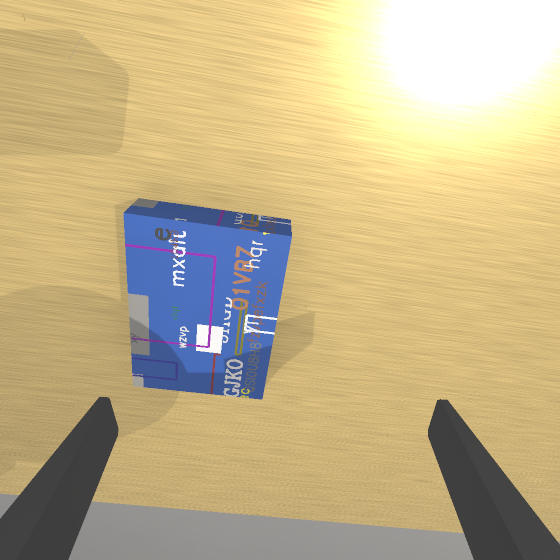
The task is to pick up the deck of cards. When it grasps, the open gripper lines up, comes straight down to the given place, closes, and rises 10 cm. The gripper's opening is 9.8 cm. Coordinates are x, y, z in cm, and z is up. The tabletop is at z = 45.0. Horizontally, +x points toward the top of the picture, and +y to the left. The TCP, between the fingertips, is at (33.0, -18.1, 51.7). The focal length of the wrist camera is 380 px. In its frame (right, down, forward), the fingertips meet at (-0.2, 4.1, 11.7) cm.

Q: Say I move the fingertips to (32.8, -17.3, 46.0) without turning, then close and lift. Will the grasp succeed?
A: No

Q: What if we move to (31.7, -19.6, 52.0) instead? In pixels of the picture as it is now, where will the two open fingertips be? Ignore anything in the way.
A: (166, 449) and (474, 450)

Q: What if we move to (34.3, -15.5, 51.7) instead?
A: (11, 383) and (349, 386)

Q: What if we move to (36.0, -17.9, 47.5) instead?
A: (133, 263) and (403, 266)
